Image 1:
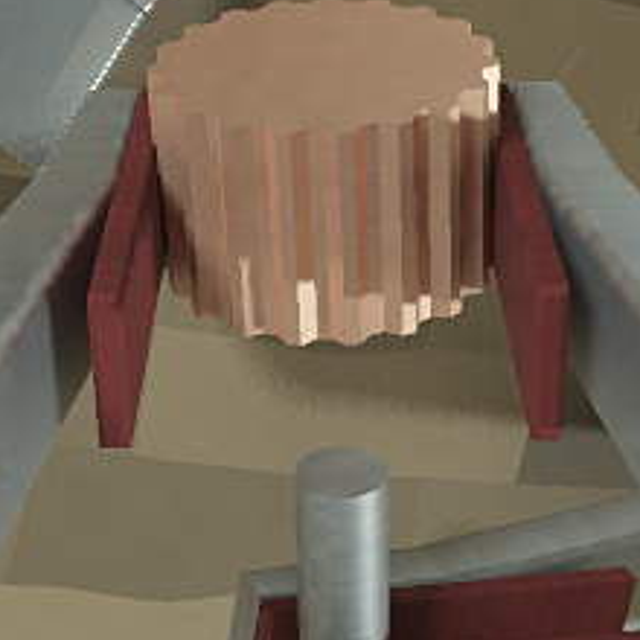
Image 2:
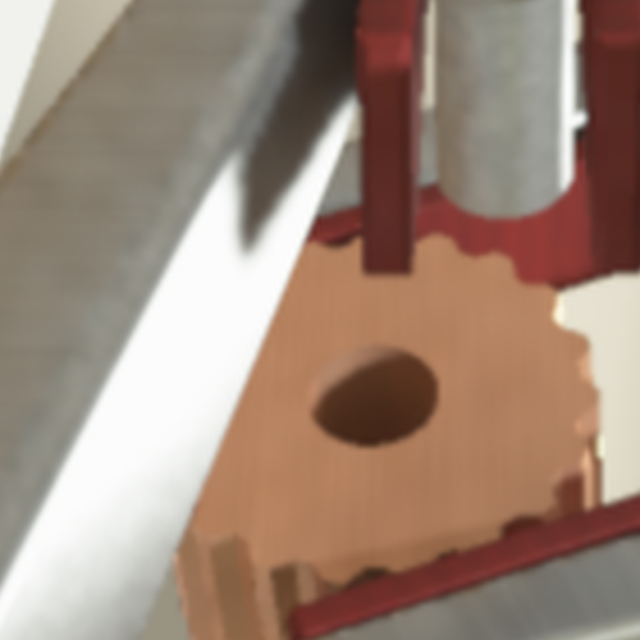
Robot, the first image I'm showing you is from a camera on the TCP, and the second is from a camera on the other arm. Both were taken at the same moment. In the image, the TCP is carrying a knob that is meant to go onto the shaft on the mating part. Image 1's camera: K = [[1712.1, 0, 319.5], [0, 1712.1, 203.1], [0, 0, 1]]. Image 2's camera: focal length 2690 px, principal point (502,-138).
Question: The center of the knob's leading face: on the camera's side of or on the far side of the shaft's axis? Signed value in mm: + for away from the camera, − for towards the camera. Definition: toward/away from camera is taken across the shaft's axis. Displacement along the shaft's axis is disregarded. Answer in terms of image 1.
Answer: 8.0
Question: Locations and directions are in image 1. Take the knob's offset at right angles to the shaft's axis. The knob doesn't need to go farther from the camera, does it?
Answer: No, it doesn't.
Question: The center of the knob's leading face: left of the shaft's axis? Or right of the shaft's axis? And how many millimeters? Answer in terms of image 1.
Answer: Left, 0.6 mm
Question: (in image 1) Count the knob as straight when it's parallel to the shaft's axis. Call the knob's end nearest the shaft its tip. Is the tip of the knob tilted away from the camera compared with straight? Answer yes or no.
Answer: yes
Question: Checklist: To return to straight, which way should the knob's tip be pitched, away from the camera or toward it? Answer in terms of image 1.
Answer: The tip should be pitched 3.4° toward the camera.
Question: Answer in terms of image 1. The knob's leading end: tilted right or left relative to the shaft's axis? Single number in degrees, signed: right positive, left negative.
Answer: 1.3
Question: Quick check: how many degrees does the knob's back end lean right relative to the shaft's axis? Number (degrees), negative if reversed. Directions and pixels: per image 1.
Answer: -1.3
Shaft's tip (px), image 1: (341,472)
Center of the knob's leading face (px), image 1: (330,257)
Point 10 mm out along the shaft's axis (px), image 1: (339,361)
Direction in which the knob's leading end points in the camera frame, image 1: [0.04, 0.89, 0.46]
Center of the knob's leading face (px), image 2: (373,395)
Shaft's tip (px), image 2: (502,172)
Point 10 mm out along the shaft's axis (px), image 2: (502,301)
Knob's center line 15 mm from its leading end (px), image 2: (392,557)
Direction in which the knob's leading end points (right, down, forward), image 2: [-0.05, -0.79, -0.61]
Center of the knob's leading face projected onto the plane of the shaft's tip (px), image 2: (366,204)
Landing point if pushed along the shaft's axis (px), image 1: (333,419)
